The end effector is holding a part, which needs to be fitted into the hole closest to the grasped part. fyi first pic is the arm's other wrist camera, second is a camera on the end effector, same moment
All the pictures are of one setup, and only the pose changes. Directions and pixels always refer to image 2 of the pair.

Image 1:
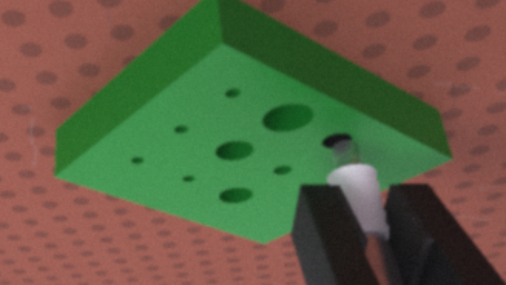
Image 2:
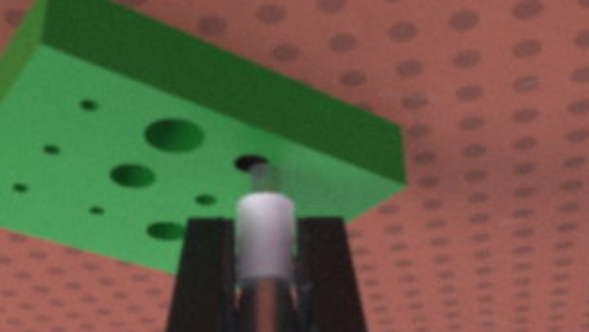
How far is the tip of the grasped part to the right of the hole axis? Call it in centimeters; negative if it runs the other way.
0.3
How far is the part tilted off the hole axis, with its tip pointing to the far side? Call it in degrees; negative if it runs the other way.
0
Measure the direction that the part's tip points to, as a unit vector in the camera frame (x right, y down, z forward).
[0.01, -0.88, 0.47]
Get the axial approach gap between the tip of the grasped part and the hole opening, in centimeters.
0.0

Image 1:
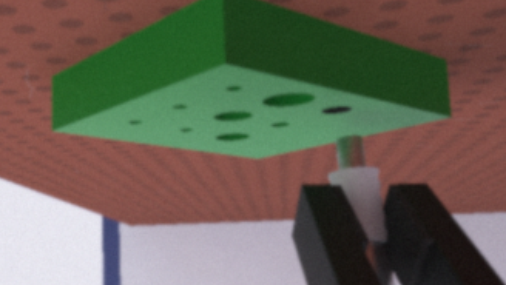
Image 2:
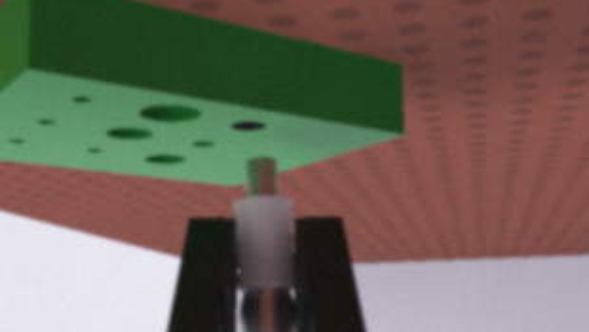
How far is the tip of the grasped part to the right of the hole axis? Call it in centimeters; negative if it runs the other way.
0.3
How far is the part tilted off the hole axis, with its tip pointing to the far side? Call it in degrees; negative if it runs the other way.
4
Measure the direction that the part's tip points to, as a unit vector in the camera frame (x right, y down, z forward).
[-0.04, -0.98, 0.21]
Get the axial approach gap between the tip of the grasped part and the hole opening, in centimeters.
0.8

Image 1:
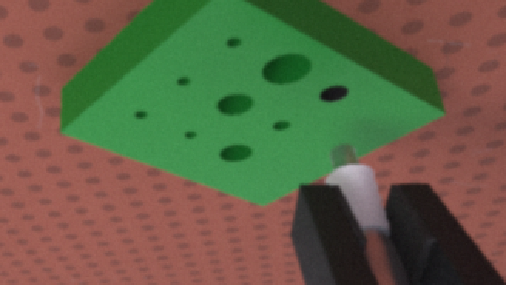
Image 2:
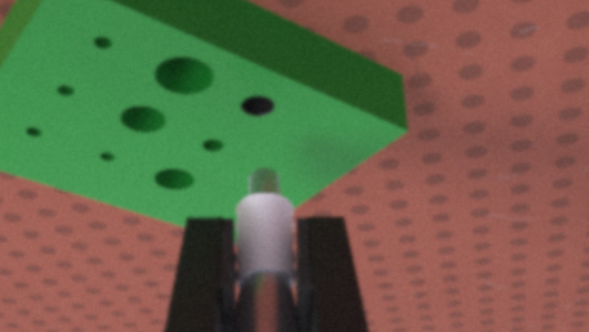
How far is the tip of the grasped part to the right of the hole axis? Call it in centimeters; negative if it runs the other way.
0.1
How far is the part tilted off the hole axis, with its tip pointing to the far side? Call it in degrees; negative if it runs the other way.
7
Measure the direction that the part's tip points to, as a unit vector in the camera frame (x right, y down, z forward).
[0.00, -0.82, 0.58]
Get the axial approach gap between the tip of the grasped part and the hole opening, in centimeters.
1.5

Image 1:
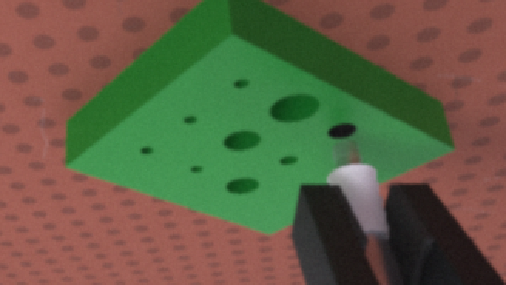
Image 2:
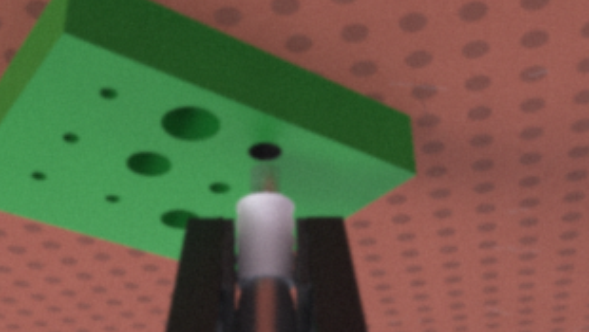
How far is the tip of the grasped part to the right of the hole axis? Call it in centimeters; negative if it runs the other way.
0.0
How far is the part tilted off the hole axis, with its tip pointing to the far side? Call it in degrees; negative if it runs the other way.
0
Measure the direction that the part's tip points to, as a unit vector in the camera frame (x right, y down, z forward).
[0.01, -0.88, 0.47]
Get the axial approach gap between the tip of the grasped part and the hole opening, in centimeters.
0.5

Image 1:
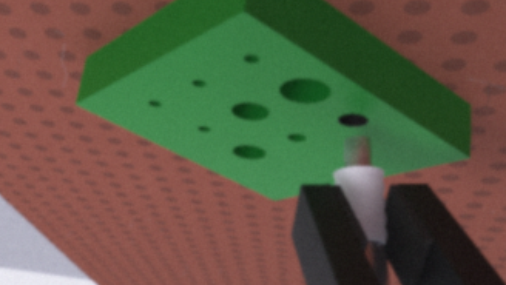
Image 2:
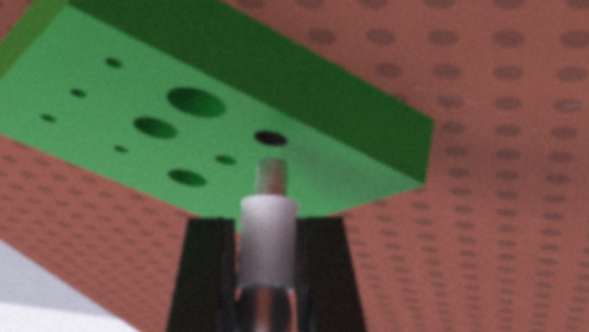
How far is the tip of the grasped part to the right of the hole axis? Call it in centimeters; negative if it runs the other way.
0.2
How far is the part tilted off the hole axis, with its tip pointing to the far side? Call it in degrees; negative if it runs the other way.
-4
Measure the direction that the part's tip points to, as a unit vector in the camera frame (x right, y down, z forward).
[0.07, -0.96, 0.25]
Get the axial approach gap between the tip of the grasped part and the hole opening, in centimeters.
0.5
